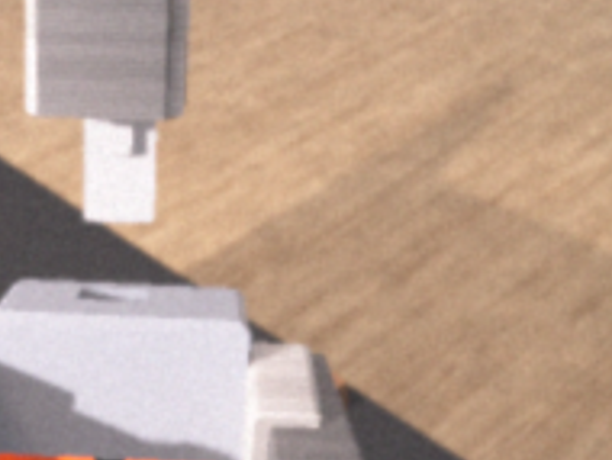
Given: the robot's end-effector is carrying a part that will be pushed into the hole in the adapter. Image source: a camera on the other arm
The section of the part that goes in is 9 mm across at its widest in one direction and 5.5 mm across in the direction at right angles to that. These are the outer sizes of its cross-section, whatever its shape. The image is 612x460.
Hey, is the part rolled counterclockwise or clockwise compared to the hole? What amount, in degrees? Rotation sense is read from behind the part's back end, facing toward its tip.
Counterclockwise, 6°
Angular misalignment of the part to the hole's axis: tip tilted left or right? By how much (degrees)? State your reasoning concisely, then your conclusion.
Tip at (119, 217)
10 mm back along its center line: (120, 143)
If it were straight, that would be at (120, 143)
The difference has a component of 0.0 px left
At about 7.56 px/mm, that's 0.0 / 7.56 = 0.0 mm
Its back end leans asin(0.0 / 10) = 0° that way
=> 0°
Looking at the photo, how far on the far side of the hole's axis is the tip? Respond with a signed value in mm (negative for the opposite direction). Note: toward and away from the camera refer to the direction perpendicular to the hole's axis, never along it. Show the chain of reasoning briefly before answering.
Tip at (119, 217), hole at (112, 294)
Gap along the axis ≈ 10.2 mm
Pushed straight in, it lands at (117, 290)
Its miss has a component of 4.4 px to the far side
Scale that way ≈ 2.0 px/mm
Offset = 4.4 / 2.0 = 2.2 mm
=> 2.2
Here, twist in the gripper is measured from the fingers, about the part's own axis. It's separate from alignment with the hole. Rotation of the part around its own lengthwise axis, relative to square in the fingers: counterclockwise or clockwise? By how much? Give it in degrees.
Counterclockwise, 6°
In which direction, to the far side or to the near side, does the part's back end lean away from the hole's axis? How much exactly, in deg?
0°
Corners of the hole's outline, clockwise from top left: (81, 287), (147, 290), (144, 302), (75, 299)
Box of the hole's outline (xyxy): [75, 287, 147, 302]
